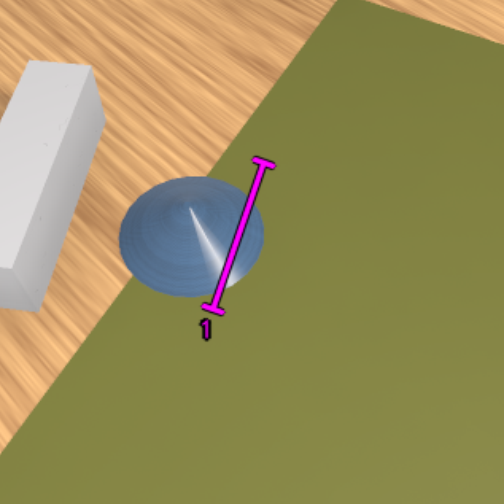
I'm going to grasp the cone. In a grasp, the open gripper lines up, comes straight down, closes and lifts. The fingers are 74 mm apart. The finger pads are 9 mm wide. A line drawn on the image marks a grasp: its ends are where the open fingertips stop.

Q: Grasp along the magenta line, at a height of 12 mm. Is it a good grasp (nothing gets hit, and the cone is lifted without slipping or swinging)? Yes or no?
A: No
